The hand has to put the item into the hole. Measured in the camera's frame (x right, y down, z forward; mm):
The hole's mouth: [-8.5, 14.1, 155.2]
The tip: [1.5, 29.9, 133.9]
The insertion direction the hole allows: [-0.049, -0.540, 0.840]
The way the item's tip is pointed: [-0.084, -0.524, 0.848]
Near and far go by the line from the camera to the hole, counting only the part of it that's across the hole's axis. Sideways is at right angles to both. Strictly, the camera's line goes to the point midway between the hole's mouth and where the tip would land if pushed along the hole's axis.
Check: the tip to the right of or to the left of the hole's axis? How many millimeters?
right, 9 mm
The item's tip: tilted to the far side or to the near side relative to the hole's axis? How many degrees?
far side, 1°
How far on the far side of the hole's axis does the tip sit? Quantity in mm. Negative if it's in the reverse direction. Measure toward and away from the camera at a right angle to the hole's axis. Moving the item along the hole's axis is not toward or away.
2
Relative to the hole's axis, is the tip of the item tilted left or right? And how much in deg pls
left, 2°
